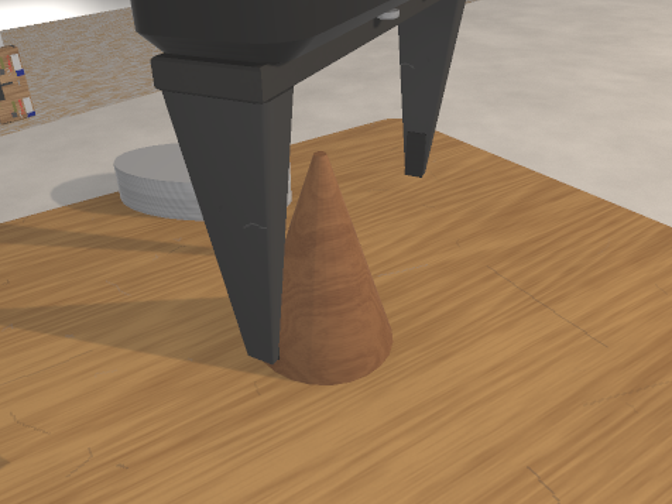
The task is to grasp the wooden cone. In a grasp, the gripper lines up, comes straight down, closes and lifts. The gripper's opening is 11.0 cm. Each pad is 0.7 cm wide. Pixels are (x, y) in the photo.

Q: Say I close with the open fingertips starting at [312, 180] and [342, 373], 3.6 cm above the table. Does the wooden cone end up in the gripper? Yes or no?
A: Yes
